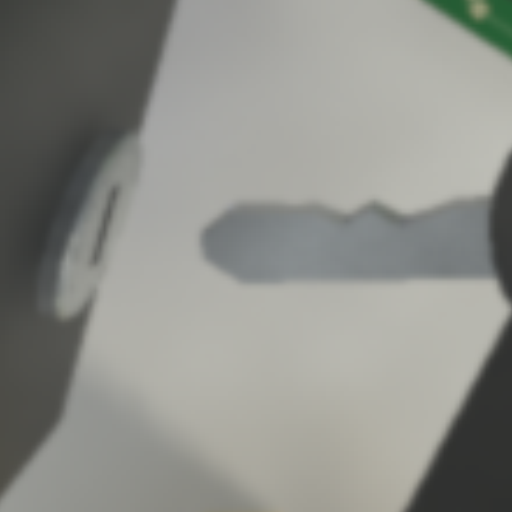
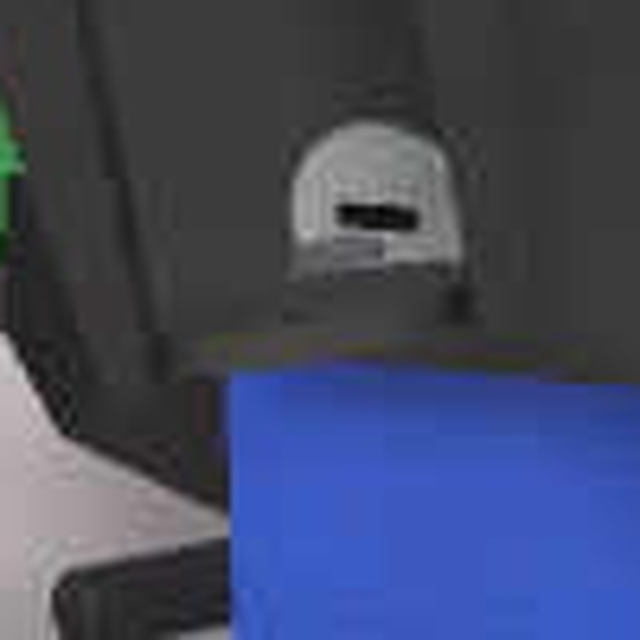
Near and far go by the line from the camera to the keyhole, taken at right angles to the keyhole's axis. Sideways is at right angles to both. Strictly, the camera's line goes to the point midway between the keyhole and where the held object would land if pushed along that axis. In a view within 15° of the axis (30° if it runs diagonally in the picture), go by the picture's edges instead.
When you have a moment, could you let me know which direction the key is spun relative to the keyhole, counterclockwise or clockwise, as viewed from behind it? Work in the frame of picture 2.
Counterclockwise
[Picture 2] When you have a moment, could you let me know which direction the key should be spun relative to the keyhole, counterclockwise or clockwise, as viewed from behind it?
Clockwise
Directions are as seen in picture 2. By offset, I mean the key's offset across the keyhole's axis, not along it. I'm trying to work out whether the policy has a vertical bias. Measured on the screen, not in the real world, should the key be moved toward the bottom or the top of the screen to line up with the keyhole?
Top
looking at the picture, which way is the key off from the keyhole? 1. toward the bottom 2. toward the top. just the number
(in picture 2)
1
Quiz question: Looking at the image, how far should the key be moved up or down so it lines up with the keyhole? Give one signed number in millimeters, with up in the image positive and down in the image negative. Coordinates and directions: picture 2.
+1 mm
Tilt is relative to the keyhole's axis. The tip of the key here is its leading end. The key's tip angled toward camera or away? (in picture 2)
away
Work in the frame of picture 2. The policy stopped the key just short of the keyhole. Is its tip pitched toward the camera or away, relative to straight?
Its tip is pitched away from the camera.
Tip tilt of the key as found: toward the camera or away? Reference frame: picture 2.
As found, the tip is tilted 20° away from the camera.
